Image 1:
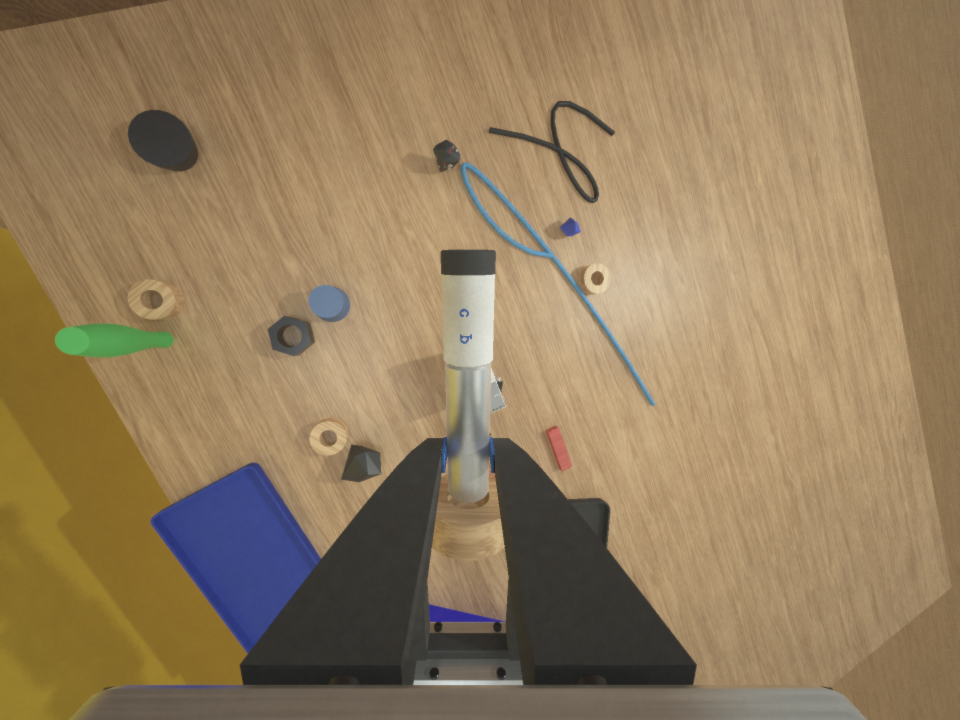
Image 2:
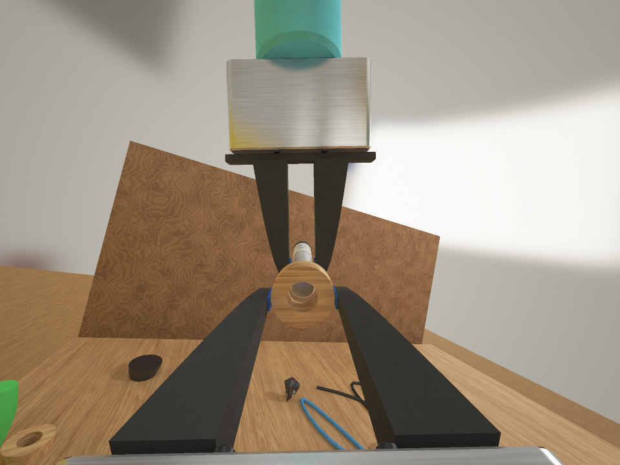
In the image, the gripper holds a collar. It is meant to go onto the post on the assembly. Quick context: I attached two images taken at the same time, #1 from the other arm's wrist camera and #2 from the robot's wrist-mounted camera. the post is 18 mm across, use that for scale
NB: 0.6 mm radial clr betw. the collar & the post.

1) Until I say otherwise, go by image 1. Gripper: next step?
Tilt the collar's tail end 6 degrees farther from the camera, pivoting on its leading end. Then slide it straight on.
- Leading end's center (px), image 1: (468, 495)
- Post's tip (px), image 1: (468, 490)
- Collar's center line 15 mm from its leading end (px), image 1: (467, 524)
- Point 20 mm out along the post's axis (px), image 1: (468, 526)
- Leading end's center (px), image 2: (303, 288)
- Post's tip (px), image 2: (303, 287)
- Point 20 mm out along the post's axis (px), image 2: (303, 301)
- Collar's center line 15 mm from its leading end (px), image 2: (302, 296)
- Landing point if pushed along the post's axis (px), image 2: (303, 287)
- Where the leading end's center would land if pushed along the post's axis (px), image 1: (468, 490)
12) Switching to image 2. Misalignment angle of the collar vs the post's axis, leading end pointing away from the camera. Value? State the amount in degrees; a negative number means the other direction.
6
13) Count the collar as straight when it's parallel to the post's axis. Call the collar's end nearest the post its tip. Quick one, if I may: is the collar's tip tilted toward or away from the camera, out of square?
Away
